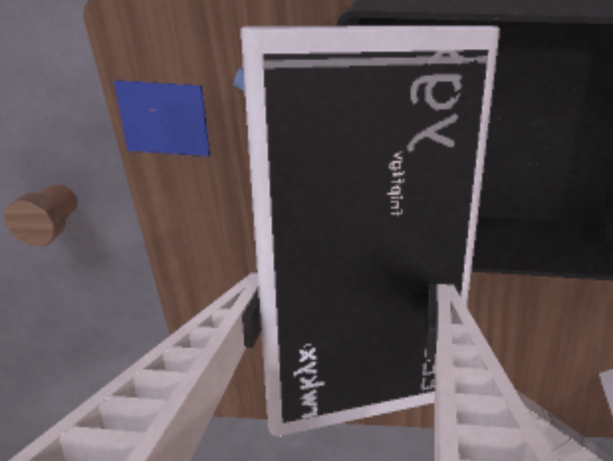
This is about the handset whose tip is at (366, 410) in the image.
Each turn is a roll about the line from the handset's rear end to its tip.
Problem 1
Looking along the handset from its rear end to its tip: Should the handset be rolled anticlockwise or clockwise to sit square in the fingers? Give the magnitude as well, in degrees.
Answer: 25.6° clockwise

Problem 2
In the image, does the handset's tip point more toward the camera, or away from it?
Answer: Away

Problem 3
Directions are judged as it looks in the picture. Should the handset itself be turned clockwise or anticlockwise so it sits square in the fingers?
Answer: Clockwise

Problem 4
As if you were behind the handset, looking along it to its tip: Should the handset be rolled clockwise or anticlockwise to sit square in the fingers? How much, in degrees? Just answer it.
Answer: 25.6° clockwise

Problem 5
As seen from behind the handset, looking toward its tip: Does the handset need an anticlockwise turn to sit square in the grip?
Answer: No
